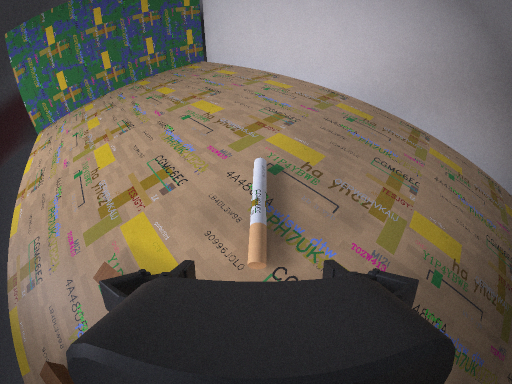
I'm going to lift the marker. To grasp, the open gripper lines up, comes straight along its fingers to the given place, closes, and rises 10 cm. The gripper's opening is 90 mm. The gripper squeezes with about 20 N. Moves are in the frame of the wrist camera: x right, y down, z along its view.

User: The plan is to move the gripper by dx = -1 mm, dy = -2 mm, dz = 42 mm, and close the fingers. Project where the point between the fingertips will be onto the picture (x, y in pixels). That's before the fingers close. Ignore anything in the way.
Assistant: (257, 252)

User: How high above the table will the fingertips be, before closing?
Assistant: 9 mm

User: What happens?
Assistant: It's held firmly, and lifts cleanly.

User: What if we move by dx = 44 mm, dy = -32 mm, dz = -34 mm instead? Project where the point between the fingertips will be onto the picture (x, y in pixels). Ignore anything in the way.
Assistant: (344, 235)

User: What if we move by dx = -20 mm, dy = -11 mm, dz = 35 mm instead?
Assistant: (235, 244)

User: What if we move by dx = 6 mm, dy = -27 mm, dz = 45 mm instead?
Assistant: (265, 224)
